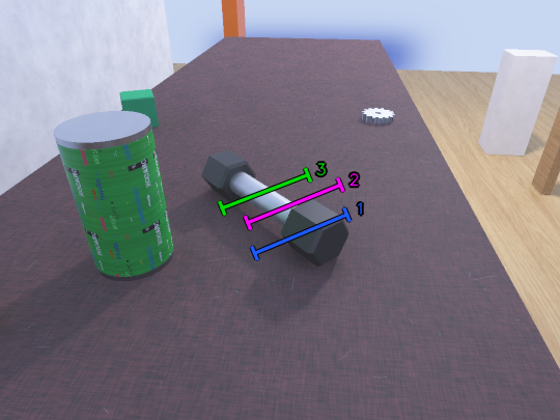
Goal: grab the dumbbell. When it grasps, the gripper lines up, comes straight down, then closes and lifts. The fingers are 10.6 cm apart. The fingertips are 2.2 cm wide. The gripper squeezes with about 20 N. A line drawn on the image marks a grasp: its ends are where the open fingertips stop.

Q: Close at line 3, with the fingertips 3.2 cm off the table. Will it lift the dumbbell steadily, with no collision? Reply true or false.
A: false
